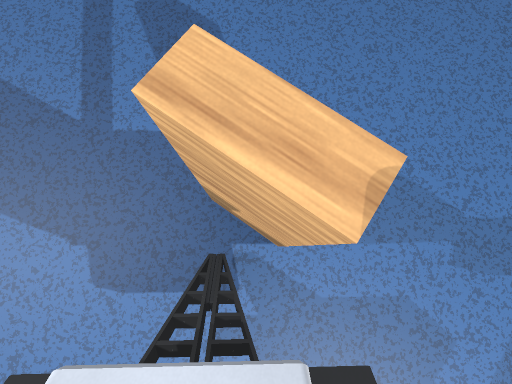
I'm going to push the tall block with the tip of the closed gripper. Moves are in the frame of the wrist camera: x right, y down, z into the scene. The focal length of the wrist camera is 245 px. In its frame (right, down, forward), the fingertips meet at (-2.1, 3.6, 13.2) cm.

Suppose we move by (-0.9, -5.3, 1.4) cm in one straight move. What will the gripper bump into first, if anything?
The tall block

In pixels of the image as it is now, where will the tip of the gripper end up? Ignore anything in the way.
(206, 163)

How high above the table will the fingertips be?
1.2 cm

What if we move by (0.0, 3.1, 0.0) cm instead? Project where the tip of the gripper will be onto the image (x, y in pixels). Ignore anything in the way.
(217, 314)
